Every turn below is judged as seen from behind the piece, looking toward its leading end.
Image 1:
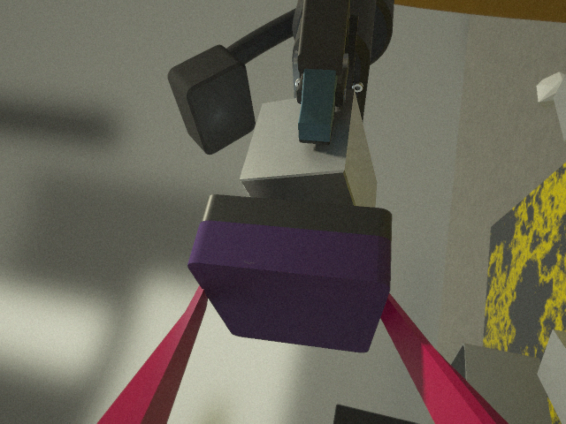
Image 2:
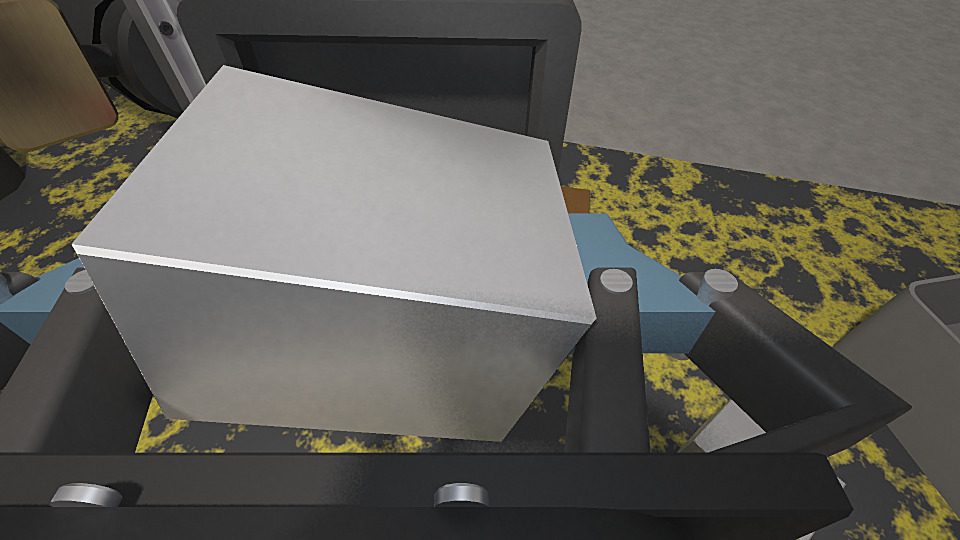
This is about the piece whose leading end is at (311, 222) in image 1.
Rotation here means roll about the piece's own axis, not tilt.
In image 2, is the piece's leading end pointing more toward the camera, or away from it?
away
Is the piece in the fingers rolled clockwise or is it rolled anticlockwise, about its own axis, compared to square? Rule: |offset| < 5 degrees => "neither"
clockwise
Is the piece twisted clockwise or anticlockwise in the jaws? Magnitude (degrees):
clockwise, 15 degrees
